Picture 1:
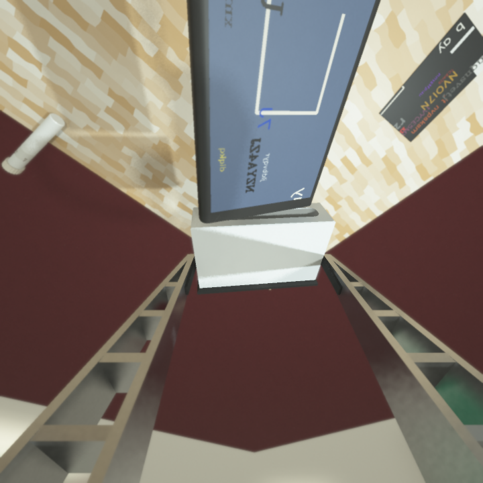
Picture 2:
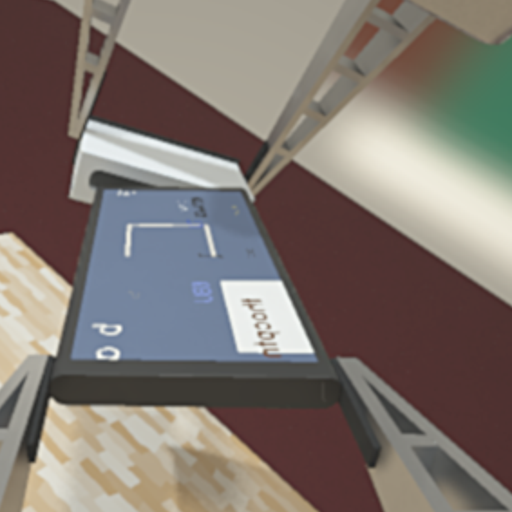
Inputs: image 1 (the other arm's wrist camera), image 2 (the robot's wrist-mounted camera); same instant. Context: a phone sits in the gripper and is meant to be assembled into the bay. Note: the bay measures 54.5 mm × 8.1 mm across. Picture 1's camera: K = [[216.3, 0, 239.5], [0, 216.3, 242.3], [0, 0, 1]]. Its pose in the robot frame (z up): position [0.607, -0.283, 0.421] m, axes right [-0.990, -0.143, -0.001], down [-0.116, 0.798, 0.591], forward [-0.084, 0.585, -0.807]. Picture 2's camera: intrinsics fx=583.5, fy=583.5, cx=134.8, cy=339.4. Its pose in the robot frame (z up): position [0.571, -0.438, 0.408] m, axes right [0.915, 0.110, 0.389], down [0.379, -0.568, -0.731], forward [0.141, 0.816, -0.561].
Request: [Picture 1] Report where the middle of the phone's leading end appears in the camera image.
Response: (259, 209)
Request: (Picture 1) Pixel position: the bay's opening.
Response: (261, 214)
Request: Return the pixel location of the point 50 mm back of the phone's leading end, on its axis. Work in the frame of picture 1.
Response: (282, 64)
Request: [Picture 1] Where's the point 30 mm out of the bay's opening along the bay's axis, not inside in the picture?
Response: (268, 146)
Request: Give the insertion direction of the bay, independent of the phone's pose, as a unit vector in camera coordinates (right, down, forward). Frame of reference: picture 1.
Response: [-0.02, 0.78, 0.63]
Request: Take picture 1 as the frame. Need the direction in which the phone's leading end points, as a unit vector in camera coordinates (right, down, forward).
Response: [-0.08, 0.75, 0.66]
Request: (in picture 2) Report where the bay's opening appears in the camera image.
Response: (162, 198)
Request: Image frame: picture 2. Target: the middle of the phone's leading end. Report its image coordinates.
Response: (171, 197)
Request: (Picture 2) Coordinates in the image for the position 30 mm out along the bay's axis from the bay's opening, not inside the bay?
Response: (168, 234)
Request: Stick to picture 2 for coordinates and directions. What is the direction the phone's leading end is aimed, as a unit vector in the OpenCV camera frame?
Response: [0.01, -0.52, 0.85]
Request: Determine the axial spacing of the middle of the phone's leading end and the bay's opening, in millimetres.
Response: 4.1 mm
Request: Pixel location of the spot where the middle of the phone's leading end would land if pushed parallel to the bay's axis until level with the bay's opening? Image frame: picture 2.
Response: (170, 192)
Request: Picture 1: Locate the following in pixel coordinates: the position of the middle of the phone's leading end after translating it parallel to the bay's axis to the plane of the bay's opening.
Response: (258, 217)
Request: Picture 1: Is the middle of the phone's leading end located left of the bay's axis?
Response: yes
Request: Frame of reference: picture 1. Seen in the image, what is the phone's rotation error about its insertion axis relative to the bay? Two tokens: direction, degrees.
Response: anticlockwise 16.4
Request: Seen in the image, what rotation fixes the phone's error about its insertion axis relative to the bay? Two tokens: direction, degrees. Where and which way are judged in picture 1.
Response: clockwise 16.4
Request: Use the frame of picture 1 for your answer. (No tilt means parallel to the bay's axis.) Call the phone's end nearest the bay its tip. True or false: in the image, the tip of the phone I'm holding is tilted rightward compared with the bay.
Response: False
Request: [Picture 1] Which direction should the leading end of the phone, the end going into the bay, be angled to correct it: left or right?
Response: right
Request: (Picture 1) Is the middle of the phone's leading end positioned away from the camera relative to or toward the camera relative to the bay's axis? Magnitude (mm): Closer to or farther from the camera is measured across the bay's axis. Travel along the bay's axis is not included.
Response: toward, 3.3 mm
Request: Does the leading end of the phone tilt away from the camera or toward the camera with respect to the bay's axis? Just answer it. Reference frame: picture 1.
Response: away
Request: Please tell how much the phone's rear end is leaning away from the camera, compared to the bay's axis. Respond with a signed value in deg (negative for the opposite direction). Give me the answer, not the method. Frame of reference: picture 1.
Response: -2.0
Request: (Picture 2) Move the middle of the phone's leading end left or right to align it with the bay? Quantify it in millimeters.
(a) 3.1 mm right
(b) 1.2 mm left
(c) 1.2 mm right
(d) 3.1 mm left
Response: d
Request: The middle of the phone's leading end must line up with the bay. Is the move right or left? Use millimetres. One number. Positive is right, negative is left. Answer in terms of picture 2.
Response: -3.1
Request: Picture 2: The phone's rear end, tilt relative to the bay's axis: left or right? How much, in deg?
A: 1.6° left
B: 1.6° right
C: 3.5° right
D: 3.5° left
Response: A
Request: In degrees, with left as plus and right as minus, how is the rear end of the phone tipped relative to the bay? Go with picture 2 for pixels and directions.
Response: +1.6°
